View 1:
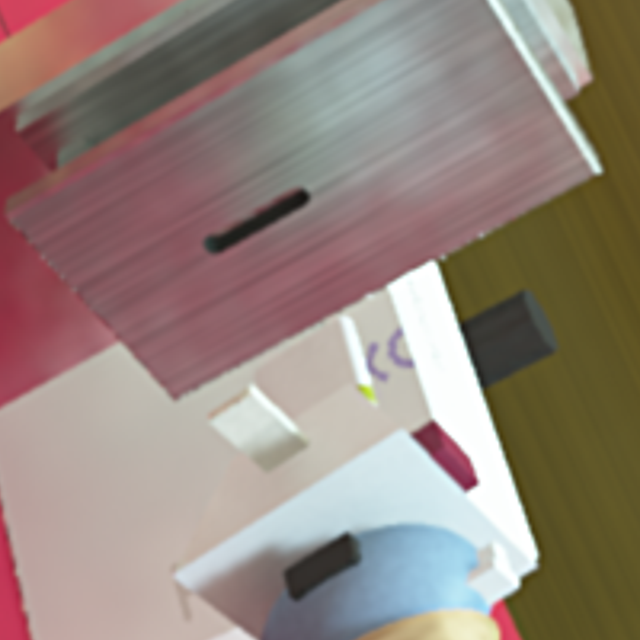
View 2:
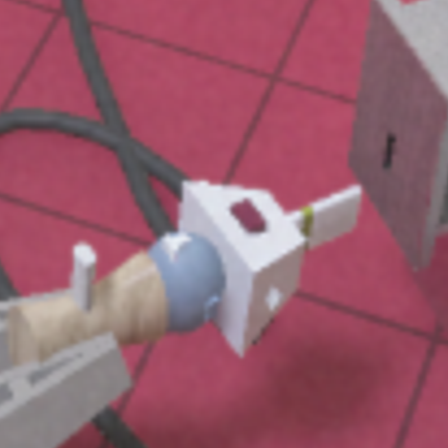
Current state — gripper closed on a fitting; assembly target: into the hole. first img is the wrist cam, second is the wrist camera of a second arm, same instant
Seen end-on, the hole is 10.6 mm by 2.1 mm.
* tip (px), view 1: [300, 348]
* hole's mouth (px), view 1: [256, 221]
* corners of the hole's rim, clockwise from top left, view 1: [199, 240], [300, 183], [314, 201], [213, 257]
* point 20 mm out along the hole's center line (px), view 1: [260, 363]
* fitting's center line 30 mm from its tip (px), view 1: [369, 604]
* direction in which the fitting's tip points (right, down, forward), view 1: [-0.24, -0.72, 0.64]
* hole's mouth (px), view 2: [389, 152]
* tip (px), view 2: [355, 207]
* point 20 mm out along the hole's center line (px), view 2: [277, 192]
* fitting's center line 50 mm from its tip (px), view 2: [74, 329]
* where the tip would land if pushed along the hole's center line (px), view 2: [410, 187]
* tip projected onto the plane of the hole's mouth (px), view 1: [297, 281]
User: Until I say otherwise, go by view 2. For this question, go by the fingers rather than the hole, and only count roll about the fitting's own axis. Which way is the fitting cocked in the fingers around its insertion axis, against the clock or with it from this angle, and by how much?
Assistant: With the clock, 26.5°
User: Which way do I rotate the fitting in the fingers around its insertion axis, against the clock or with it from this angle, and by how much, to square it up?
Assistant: Against the clock, 26.5°
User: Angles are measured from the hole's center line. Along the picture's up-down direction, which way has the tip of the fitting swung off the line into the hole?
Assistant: Upward
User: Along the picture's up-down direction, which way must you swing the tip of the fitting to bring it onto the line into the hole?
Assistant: Downward
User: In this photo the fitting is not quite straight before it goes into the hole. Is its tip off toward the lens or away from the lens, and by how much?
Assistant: Away from the lens, 7.7°
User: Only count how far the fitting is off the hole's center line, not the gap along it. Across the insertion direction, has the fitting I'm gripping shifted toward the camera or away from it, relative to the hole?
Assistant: It has shifted toward the camera.
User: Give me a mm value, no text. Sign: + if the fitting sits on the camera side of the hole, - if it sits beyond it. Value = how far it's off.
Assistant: 3
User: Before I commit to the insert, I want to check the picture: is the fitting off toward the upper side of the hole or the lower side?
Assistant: It's off toward the lower side in the picture.
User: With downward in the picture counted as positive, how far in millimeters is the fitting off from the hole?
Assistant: +6 mm
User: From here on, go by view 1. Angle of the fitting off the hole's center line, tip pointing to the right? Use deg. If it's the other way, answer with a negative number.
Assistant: -7.7
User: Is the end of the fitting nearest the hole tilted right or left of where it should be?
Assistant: left
